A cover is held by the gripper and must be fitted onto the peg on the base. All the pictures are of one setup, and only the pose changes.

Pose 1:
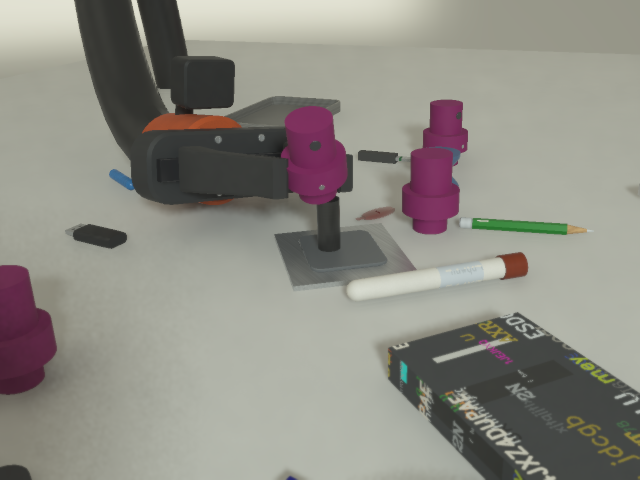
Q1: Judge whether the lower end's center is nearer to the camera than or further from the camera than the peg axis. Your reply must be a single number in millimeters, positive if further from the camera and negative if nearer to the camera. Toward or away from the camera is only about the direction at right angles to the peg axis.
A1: +0.4

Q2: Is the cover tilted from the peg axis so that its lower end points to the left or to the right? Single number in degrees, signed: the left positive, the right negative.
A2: -4

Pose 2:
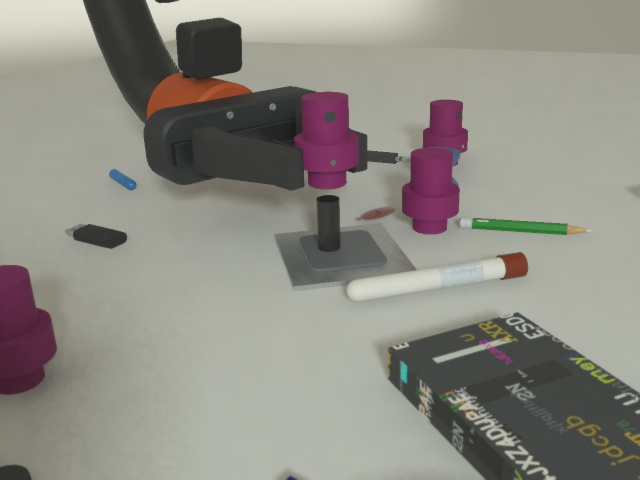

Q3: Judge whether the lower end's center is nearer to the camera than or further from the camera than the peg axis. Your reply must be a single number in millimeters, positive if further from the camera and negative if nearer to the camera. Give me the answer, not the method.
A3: 0.0

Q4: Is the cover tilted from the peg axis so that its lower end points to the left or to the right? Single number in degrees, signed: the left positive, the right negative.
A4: 0

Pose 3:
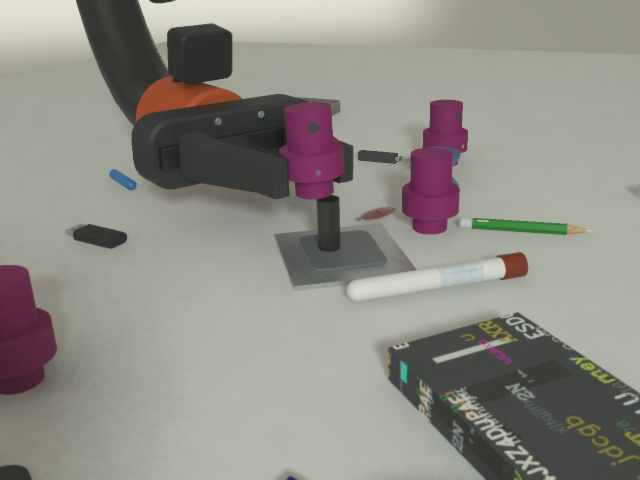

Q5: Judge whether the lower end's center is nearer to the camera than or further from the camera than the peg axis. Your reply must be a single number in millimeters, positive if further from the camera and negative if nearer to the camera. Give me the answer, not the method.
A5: +1.3

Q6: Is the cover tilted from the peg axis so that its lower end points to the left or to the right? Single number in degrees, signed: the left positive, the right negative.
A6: -3

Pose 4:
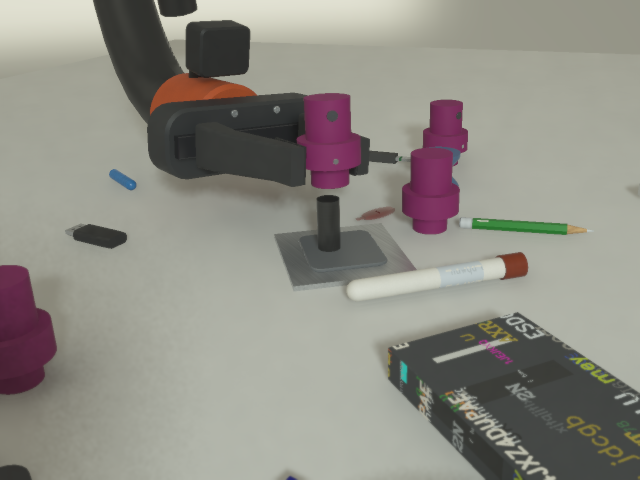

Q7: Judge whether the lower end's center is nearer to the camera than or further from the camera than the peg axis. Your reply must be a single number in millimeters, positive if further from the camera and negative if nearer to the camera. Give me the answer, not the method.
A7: +3.0

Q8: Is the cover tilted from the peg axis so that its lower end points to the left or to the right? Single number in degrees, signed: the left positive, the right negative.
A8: -1

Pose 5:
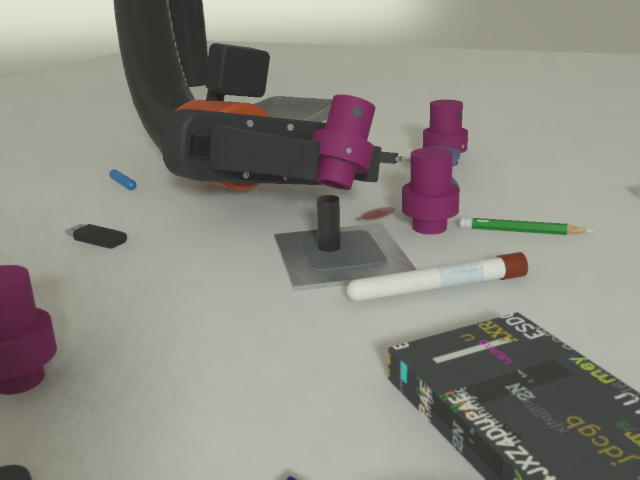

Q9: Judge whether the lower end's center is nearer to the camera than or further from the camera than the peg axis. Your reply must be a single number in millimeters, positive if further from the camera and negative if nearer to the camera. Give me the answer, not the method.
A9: +4.6

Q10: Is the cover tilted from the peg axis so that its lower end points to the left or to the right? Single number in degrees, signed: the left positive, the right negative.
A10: +16

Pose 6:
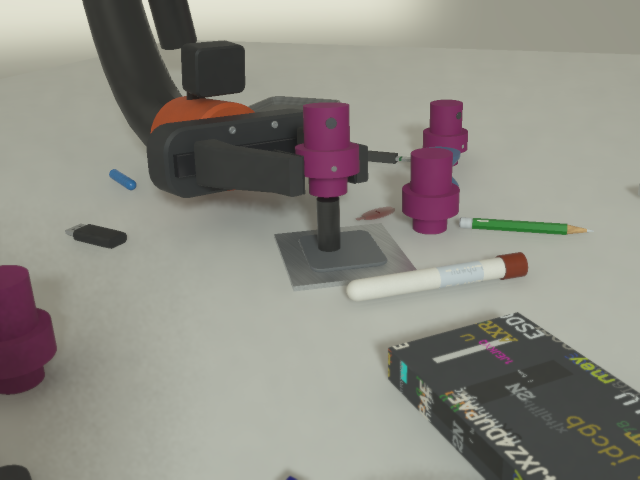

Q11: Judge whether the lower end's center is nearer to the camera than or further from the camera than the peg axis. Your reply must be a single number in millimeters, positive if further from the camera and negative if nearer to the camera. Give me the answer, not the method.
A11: -0.5

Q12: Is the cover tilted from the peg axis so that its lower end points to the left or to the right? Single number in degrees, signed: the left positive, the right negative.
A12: 0

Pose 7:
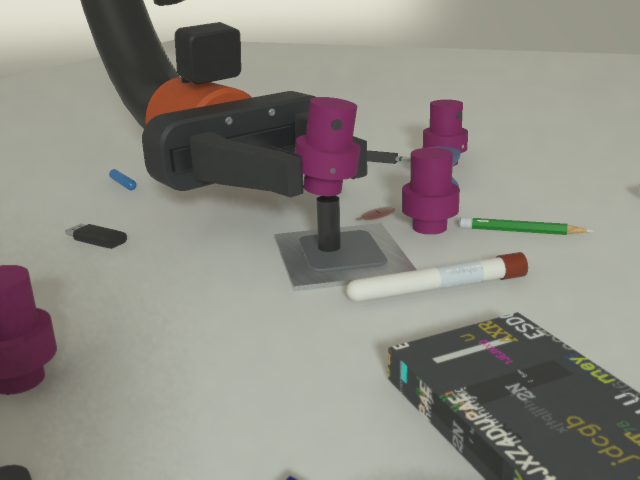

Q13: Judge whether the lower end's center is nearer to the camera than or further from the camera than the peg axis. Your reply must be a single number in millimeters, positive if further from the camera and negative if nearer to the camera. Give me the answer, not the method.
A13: -3.7

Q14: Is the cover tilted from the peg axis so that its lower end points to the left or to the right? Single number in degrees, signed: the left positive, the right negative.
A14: +9

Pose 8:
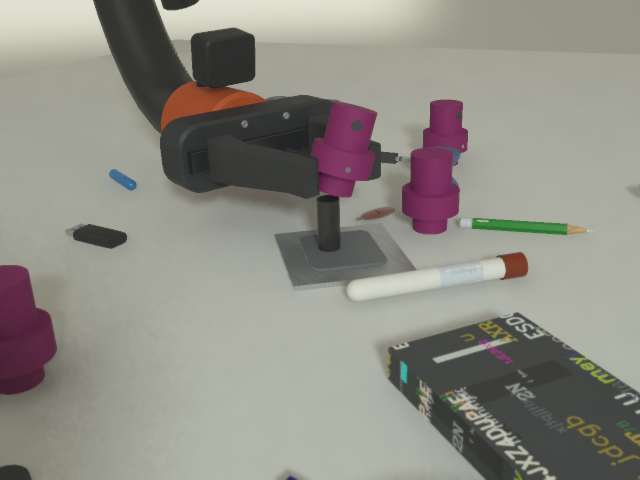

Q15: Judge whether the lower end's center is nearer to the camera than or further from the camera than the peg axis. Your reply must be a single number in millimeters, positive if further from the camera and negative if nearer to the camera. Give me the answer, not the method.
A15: +2.9

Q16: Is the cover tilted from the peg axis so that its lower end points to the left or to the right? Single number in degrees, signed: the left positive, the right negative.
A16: +16
